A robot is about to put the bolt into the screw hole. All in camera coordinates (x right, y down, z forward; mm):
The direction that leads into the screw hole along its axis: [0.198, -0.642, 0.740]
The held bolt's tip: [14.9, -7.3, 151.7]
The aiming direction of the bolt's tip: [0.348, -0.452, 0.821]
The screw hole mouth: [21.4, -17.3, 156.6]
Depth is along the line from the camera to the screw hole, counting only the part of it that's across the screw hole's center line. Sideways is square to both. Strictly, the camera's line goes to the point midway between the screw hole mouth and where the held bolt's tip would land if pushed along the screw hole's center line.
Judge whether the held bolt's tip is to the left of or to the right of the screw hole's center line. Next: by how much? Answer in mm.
Left, 4.0 mm
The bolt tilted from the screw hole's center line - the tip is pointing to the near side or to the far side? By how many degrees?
Far side, 11 deg
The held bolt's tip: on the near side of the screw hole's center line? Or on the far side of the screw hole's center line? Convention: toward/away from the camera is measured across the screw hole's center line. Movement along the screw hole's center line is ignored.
Far side
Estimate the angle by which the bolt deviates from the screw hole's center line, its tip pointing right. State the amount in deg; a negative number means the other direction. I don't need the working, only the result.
10
